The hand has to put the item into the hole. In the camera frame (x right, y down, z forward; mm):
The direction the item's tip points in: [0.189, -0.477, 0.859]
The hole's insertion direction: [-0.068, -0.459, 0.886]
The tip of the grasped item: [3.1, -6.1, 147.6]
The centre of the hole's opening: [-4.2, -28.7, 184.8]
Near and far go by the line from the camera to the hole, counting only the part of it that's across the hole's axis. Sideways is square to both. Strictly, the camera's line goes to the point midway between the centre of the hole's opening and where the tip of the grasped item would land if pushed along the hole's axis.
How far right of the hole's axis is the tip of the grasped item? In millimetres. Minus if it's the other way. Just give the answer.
+3.8

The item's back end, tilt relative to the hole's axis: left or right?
Left

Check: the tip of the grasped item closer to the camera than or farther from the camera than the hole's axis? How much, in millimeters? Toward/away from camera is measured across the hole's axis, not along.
Farther, 3.5 mm
